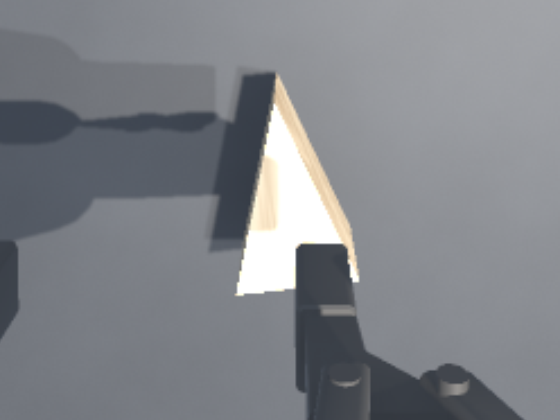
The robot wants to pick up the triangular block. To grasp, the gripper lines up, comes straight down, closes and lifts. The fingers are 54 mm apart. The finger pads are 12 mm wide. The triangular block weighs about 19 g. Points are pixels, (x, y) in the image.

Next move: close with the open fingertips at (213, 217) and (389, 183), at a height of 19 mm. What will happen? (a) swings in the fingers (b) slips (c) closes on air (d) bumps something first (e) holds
e
